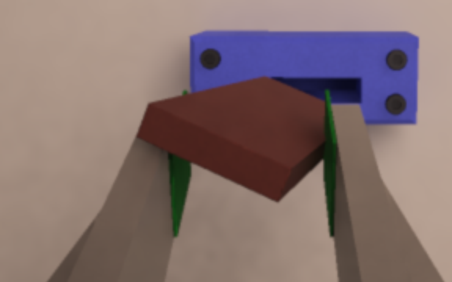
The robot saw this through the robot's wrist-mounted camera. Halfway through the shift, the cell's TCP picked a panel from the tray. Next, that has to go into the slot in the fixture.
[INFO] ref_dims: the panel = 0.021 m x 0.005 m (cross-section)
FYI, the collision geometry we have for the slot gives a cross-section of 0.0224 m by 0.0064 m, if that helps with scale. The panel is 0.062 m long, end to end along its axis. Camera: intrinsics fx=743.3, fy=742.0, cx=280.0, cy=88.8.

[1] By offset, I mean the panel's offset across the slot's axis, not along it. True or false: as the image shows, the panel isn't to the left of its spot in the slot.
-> False

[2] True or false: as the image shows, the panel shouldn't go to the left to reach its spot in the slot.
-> True

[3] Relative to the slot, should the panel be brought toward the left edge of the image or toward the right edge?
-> It should be brought toward the right edge.

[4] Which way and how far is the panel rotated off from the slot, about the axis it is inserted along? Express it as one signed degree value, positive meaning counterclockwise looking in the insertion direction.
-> -21.6°

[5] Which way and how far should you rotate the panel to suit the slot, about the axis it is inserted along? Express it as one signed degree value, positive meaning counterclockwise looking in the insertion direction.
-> +21.6°

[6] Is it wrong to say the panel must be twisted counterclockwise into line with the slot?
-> No

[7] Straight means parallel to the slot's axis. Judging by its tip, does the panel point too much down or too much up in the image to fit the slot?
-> down

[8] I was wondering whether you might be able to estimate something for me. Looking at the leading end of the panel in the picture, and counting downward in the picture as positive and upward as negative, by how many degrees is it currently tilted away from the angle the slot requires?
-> +2.9°

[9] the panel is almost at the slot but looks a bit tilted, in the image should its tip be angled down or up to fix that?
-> its tip should be angled up.

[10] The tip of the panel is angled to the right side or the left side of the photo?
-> It is angled to the right side.

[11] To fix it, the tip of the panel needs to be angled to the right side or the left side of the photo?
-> It needs to be angled to the left side.

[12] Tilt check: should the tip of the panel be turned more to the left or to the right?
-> left

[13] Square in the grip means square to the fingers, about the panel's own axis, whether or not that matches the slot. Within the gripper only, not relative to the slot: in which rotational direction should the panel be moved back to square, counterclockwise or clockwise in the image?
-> Counterclockwise

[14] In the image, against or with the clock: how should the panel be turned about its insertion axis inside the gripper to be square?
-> against the clock

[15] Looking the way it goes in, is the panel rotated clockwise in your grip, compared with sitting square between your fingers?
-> Yes
